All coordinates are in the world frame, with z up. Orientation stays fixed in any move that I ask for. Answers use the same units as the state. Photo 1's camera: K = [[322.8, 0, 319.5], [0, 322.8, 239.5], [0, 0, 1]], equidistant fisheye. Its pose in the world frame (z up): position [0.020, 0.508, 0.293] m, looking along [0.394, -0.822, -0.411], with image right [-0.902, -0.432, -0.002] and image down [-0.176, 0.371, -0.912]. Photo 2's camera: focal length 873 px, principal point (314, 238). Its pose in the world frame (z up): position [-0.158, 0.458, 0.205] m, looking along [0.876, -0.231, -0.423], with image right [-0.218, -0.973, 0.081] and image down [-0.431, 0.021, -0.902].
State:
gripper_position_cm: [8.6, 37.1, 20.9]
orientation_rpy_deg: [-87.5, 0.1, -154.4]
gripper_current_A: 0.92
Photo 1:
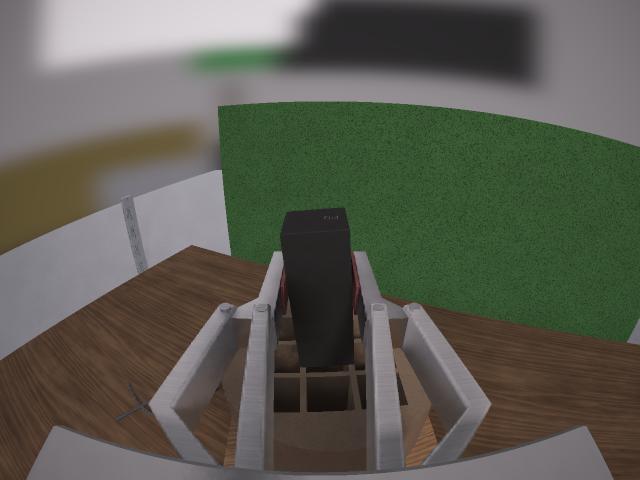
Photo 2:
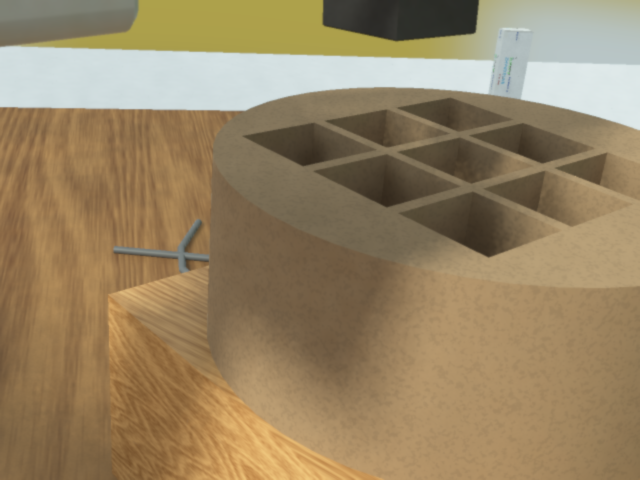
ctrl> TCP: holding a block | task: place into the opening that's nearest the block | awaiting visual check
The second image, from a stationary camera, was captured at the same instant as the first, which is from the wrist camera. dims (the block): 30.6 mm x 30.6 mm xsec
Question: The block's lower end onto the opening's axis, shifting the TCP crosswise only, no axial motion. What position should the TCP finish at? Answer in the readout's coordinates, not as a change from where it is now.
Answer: [8.4, 37.0, 20.9]
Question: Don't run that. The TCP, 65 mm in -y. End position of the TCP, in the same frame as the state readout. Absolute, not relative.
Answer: [8.6, 30.6, 20.9]
